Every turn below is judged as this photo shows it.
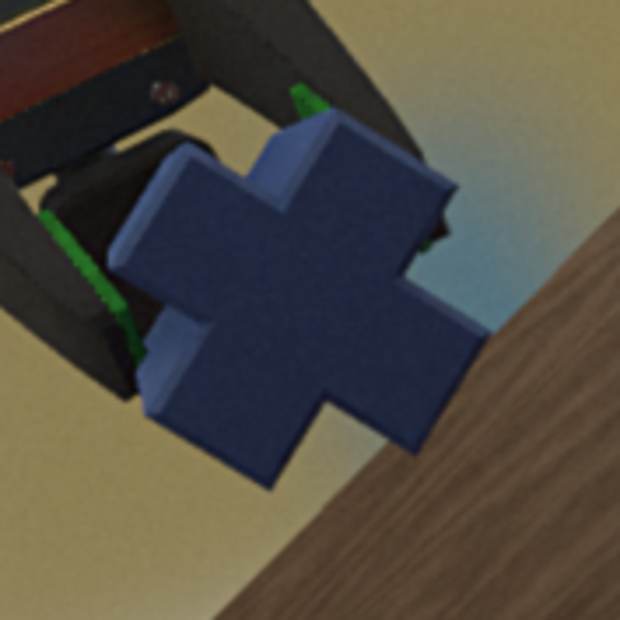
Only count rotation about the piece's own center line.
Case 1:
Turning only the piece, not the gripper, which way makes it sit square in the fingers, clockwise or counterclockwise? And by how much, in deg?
clockwise, 32°
